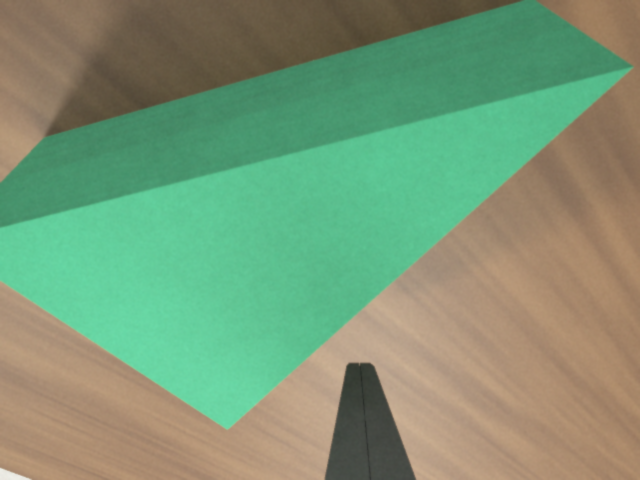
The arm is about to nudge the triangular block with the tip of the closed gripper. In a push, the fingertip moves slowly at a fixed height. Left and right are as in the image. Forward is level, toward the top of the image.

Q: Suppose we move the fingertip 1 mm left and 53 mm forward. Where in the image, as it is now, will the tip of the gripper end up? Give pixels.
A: (368, 166)

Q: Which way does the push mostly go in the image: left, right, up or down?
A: up

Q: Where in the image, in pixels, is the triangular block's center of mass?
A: (249, 221)

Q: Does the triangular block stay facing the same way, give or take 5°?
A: No.

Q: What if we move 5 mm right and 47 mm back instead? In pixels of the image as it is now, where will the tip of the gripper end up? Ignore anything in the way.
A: (367, 470)
